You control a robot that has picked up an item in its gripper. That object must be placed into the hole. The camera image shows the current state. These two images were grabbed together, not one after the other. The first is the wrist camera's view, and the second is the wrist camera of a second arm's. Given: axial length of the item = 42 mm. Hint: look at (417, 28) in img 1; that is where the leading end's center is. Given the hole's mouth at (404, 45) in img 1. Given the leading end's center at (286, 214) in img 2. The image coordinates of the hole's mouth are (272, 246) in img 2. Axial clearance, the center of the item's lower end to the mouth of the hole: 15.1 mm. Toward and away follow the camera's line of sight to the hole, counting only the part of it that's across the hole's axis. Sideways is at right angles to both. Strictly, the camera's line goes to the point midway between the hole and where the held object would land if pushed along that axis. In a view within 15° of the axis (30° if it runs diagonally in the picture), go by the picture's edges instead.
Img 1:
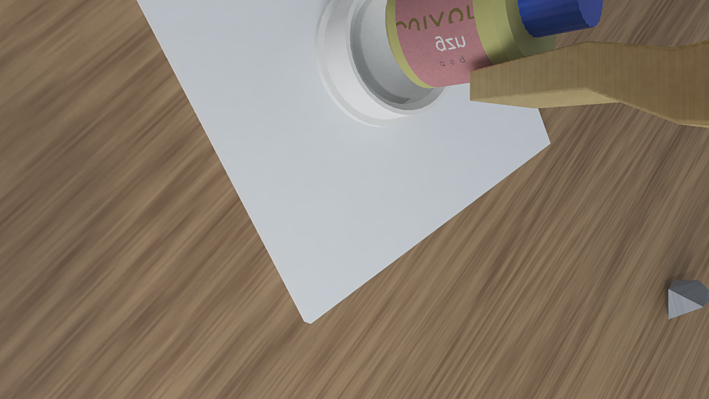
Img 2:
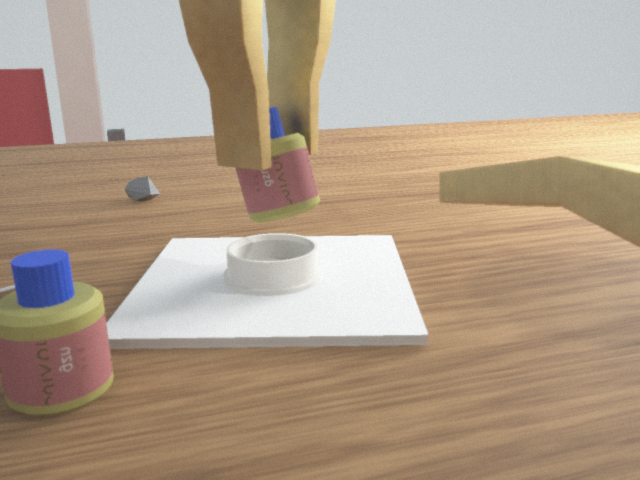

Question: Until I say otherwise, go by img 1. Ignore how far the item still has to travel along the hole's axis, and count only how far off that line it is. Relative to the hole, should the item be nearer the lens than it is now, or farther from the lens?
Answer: Farther

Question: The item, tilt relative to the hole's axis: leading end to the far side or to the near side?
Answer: Near side

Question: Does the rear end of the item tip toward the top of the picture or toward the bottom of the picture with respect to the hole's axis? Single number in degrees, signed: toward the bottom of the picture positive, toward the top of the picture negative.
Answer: 7

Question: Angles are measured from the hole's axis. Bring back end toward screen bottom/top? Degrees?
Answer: Toward screen top, 7°
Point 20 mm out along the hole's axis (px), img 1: (453, 27)
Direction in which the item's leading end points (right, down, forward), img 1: [-0.74, -0.01, 0.67]
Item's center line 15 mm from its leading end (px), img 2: (276, 178)
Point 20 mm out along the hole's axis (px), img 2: (270, 200)
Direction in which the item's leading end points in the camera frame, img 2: [0.25, 0.96, 0.16]
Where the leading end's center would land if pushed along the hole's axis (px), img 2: (287, 249)
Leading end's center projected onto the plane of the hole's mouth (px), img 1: (382, 42)
